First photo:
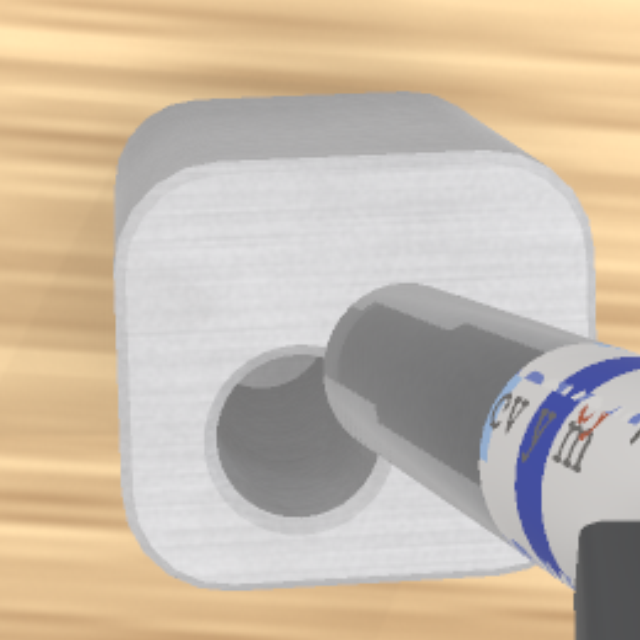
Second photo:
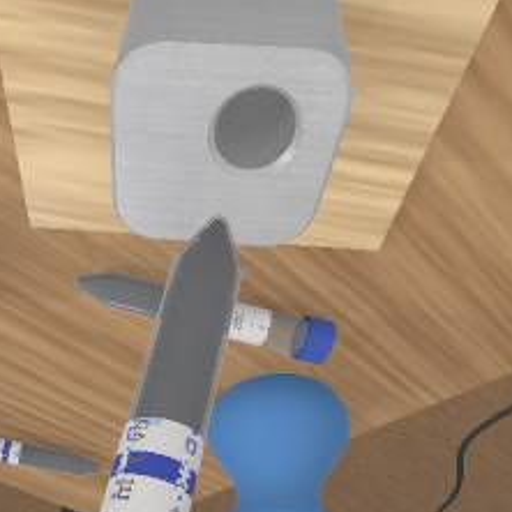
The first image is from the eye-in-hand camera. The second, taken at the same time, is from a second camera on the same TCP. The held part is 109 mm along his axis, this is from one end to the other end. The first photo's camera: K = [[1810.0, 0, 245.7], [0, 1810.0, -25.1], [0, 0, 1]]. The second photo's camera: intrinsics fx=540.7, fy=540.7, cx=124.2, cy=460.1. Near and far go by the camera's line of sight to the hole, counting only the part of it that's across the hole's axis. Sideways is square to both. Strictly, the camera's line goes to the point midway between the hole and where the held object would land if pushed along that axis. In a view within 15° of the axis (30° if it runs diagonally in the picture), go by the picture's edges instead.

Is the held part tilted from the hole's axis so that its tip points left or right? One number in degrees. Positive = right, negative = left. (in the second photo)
9
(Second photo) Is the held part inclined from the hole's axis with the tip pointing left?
no
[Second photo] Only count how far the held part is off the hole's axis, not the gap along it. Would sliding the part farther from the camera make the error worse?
Yes
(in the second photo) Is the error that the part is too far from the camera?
Yes
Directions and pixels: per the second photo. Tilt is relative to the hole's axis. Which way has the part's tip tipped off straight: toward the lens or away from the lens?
Toward the lens, by 5°.
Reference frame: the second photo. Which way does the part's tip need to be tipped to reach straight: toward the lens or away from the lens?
Away from the lens, by 5°.
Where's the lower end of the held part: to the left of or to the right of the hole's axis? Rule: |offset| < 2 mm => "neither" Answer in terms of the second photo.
left
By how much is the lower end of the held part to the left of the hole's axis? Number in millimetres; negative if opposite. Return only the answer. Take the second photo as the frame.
6.9
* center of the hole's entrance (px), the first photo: (300, 440)
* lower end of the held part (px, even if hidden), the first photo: (364, 348)
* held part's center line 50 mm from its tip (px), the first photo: (564, 447)
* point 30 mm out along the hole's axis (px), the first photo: (335, 549)
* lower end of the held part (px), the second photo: (219, 221)
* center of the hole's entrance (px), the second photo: (254, 135)
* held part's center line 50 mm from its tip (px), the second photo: (168, 418)
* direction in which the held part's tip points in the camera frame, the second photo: [0.25, -0.90, 0.36]
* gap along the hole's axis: 12.0 mm
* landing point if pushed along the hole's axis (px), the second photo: (221, 187)
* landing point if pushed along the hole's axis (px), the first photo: (348, 317)
